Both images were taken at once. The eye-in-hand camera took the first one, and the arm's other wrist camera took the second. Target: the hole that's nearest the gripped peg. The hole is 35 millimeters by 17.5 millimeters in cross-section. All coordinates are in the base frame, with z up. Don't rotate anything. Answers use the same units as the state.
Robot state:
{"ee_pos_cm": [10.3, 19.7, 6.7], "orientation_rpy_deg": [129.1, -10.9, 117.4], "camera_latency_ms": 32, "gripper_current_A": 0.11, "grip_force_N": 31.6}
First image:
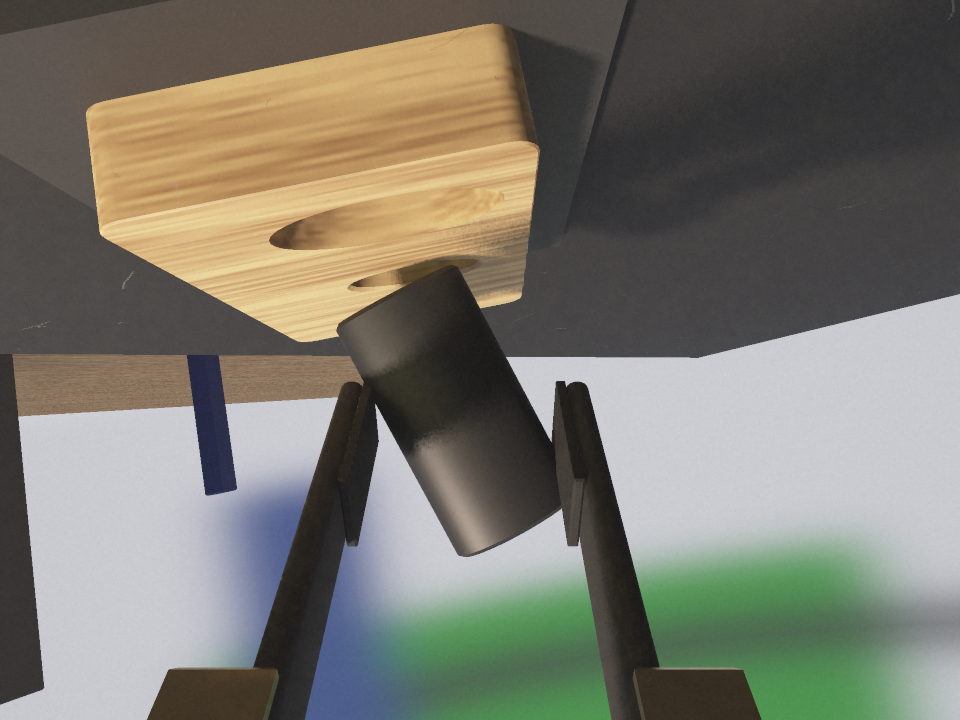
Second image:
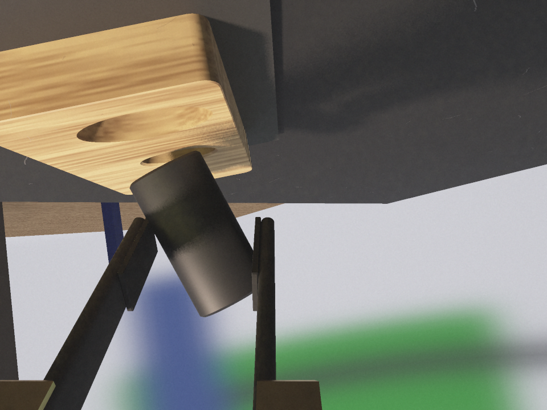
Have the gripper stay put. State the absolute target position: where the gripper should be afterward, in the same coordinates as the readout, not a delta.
[10.3, 19.7, 6.7]
